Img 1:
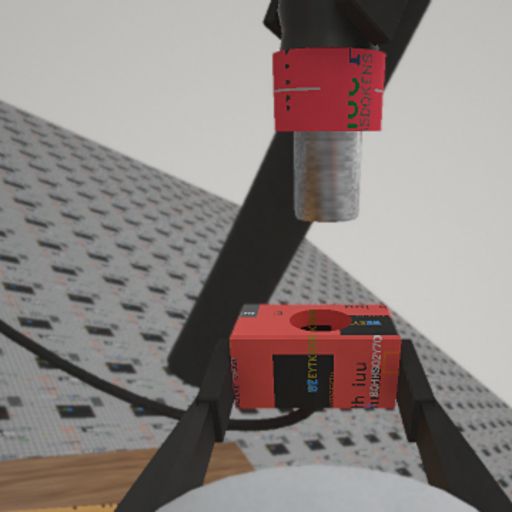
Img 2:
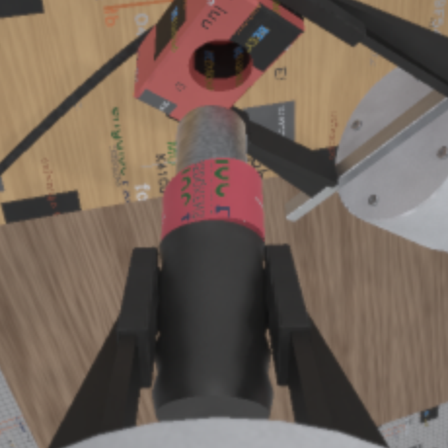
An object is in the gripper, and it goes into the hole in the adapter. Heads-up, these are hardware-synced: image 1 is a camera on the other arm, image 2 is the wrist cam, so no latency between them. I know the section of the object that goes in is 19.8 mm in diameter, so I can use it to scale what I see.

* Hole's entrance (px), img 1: (320, 319)
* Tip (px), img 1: (326, 217)
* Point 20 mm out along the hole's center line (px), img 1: (320, 260)
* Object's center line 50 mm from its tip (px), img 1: (329, 21)
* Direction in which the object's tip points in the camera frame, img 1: [0.00, 0.90, 0.44]
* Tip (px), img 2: (211, 129)
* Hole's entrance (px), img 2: (220, 66)
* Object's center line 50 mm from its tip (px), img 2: (212, 276)
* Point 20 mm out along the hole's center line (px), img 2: (221, 111)
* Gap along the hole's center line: 32 mm
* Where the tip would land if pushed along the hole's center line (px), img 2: (210, 55)
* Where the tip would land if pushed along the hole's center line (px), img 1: (325, 314)
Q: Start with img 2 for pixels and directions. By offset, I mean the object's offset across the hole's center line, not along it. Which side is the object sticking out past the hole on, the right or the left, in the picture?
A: left
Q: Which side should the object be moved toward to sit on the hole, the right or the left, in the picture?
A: right
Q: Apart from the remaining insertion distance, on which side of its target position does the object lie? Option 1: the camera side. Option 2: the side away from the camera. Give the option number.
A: 1
